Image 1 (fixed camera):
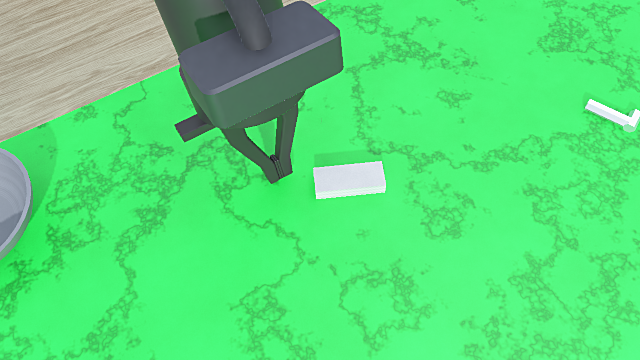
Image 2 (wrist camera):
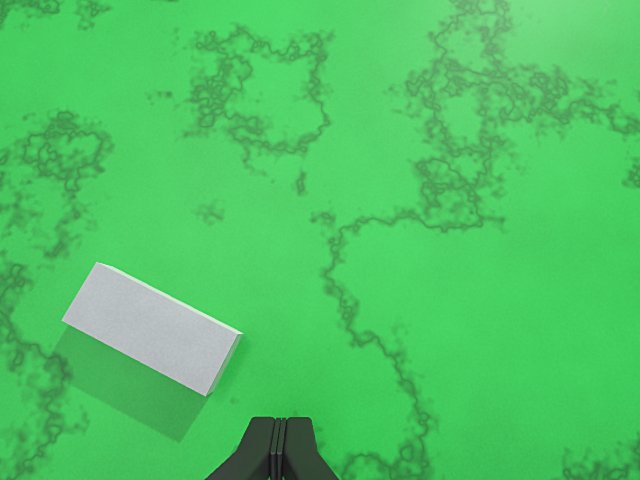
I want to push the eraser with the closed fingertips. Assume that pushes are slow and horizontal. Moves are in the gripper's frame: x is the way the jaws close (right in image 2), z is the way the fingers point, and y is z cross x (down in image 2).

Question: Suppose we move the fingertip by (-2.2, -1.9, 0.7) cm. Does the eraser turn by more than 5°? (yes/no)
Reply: no

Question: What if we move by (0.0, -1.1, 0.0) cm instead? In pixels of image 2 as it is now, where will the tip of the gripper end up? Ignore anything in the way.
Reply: (281, 398)

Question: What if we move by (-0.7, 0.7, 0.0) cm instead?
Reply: (258, 449)
